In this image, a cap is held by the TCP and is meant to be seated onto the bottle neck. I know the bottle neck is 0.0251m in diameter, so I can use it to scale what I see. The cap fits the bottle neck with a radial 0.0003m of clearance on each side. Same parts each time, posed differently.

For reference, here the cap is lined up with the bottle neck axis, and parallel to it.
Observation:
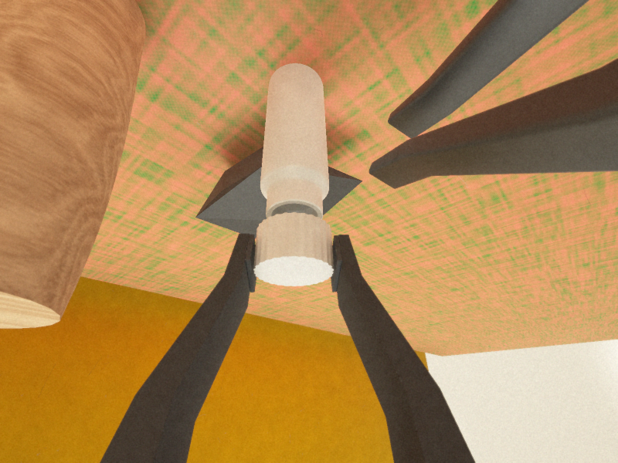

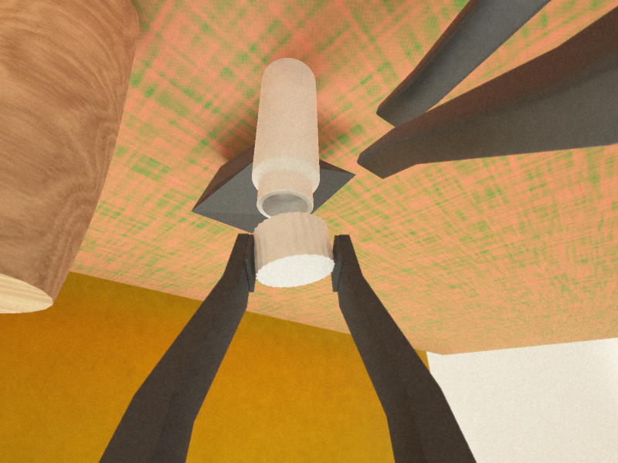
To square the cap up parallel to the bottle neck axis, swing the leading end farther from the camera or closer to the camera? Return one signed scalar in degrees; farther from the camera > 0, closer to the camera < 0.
-1

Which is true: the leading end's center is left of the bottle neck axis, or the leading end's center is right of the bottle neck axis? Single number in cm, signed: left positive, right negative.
-0.25
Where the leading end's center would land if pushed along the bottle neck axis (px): (290, 207)
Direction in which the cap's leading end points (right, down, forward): [-0.17, -0.86, 0.49]

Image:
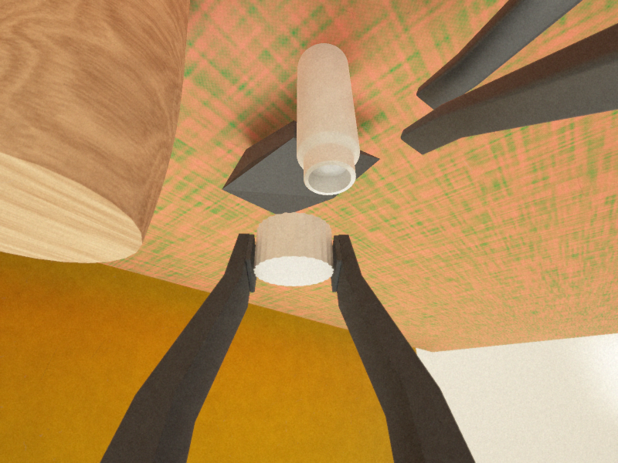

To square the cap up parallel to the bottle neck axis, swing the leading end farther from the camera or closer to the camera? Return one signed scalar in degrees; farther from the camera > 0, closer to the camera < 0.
0

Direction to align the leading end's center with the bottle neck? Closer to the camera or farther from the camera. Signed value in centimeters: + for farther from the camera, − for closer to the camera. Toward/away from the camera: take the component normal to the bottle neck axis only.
0.15

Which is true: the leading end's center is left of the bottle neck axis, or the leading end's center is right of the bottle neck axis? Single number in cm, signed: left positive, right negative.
1.65
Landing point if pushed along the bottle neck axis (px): (295, 178)
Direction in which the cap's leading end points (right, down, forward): [-0.02, -0.87, 0.49]

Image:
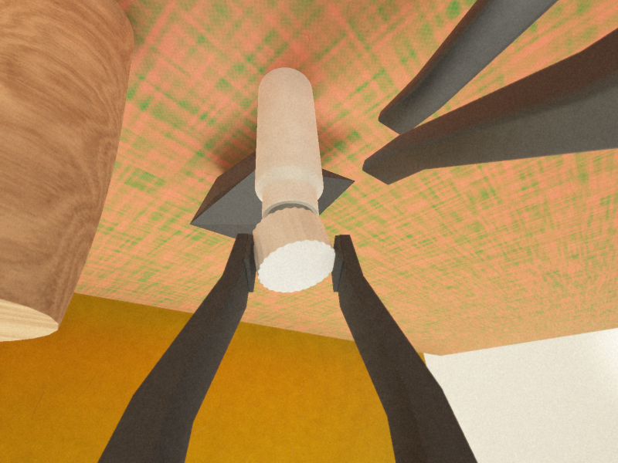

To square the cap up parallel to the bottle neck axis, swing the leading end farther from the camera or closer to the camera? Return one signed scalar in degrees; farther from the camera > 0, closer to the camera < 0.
-13

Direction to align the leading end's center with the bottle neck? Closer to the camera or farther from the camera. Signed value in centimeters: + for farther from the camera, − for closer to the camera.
-0.16

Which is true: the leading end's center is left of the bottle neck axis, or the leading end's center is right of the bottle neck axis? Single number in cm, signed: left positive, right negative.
0.15
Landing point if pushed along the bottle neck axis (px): (287, 219)
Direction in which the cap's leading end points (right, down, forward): [-0.28, -0.69, 0.66]

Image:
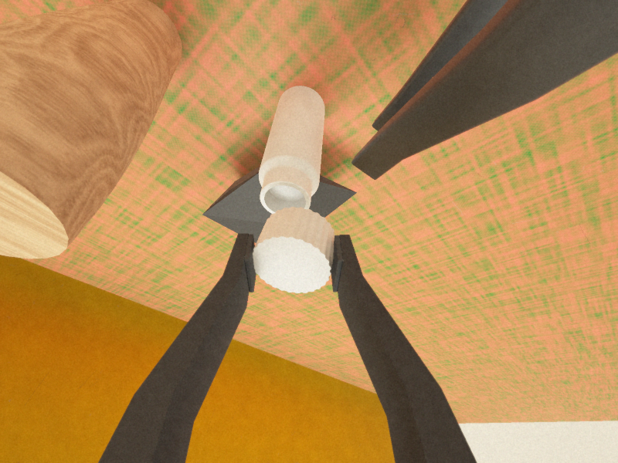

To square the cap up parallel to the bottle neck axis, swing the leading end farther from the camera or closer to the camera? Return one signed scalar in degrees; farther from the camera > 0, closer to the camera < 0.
-9

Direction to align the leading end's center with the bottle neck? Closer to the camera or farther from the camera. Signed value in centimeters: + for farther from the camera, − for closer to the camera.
0.37

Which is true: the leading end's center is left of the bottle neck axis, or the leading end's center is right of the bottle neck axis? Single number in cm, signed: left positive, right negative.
-0.90
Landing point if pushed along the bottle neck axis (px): (304, 198)
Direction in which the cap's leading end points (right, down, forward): [0.16, -0.64, 0.75]

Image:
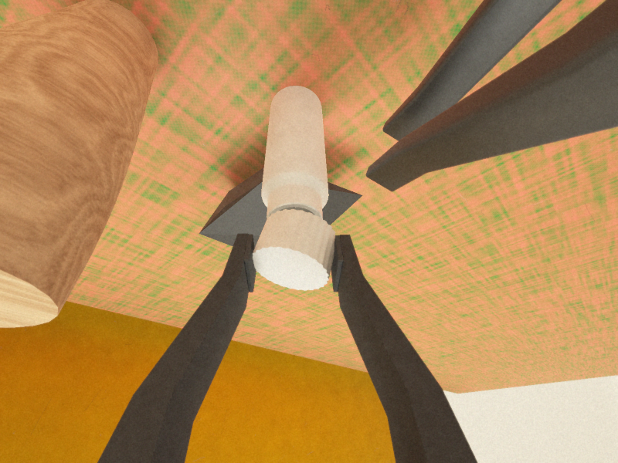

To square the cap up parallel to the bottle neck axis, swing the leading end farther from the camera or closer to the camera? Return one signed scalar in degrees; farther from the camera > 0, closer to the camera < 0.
0

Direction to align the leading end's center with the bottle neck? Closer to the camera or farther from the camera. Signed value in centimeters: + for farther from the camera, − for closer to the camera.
0.10

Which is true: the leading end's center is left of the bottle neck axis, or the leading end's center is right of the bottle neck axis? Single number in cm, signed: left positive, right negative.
-0.27
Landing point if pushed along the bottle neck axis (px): (300, 220)
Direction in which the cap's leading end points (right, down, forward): [0.22, -0.78, 0.59]

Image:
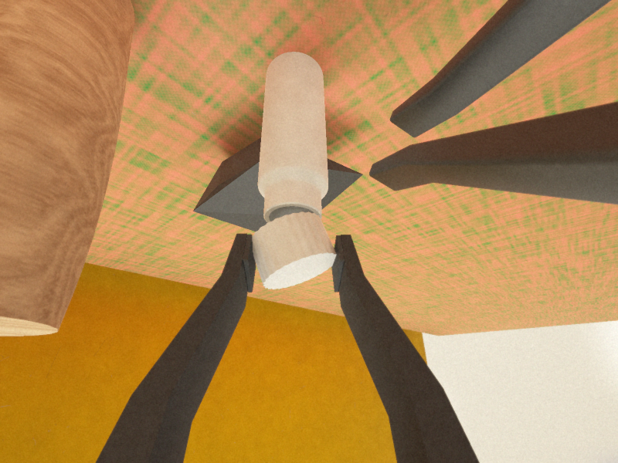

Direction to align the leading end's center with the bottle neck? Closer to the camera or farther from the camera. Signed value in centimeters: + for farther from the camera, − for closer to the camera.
-0.06

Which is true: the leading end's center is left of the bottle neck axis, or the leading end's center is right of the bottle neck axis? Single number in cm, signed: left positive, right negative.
0.27
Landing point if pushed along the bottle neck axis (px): (286, 218)
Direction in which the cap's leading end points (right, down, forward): [-0.37, -0.85, 0.38]

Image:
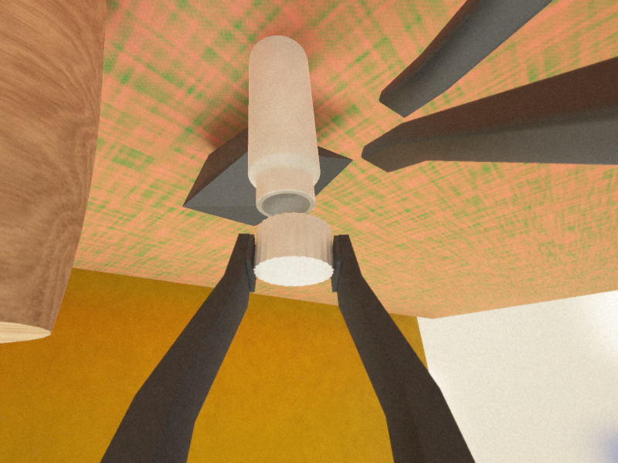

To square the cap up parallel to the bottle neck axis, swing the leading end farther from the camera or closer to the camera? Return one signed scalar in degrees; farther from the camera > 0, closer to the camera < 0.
-5

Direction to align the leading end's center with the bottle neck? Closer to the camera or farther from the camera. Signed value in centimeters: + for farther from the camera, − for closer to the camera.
-0.48

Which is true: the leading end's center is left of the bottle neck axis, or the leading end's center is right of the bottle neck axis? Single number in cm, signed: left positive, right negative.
-0.29
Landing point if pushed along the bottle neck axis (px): (293, 211)
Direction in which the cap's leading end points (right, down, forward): [-0.02, -0.87, 0.49]
